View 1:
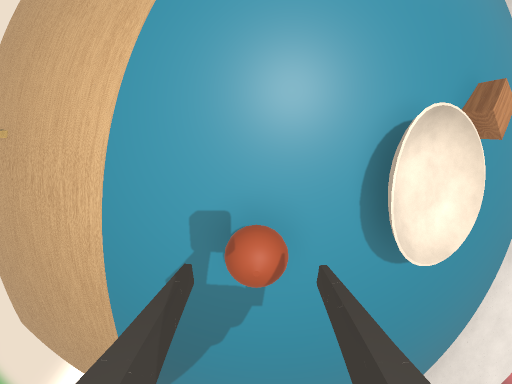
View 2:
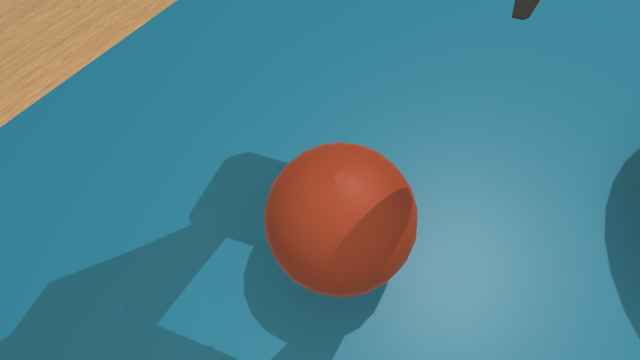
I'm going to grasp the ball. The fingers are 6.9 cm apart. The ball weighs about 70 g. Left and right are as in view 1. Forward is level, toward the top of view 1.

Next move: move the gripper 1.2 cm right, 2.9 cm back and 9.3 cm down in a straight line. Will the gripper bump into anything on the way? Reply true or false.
true
